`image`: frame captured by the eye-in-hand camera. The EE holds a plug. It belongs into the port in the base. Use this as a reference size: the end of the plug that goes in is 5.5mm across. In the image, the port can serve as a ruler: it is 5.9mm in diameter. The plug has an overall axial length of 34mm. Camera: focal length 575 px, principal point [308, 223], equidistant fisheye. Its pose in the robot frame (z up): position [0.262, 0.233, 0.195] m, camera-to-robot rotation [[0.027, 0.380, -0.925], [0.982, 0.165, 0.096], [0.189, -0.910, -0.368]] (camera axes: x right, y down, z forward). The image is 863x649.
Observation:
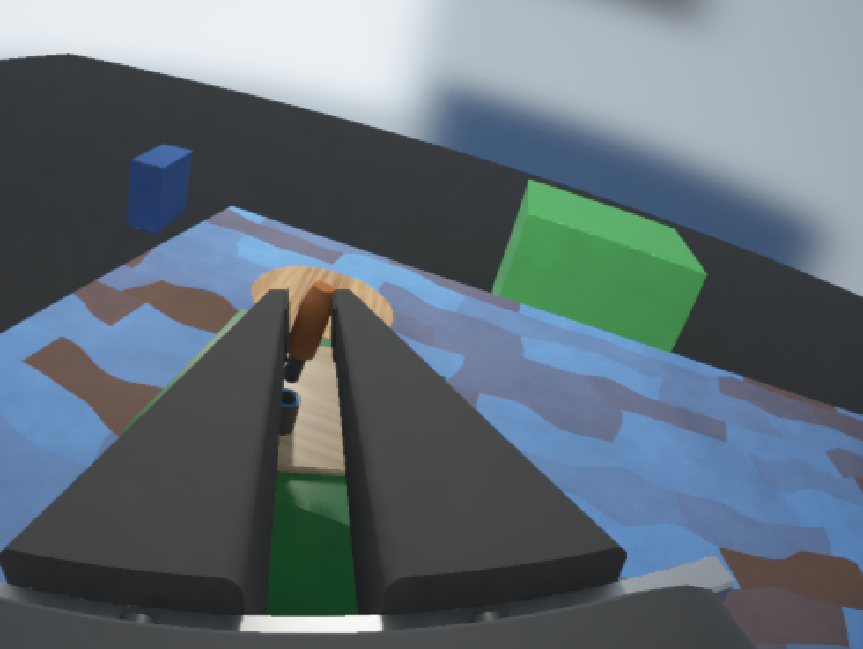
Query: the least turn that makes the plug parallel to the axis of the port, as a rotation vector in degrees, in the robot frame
[7, 2, 0]
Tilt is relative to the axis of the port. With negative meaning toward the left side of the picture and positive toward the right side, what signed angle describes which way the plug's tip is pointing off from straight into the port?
-6°
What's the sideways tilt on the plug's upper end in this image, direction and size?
Right, 6°
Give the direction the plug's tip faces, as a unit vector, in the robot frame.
[0.04, -0.12, -0.99]
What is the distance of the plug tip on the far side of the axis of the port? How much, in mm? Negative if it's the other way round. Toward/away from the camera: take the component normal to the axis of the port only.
5.8
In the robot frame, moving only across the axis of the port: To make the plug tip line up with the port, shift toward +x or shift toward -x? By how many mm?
5.8 mm +x
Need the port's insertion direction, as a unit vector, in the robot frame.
[0.00, 0.00, -1.00]
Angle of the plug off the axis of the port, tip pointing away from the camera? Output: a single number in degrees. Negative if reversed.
-3
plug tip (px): [289, 379]
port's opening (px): [286, 397]
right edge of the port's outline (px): [296, 399]
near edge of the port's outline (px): [285, 403]
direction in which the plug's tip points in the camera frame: [-0.30, 0.90, 0.32]
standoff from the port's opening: 2.7 mm
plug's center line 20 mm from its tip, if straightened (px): [301, 327]
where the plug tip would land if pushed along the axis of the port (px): [288, 386]
